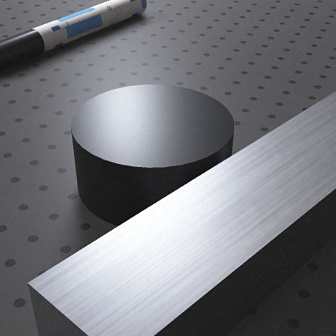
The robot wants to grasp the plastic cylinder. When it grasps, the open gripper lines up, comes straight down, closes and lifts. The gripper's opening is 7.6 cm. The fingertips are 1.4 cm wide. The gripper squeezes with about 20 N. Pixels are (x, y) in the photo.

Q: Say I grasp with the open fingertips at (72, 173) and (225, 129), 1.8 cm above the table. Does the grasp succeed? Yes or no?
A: Yes
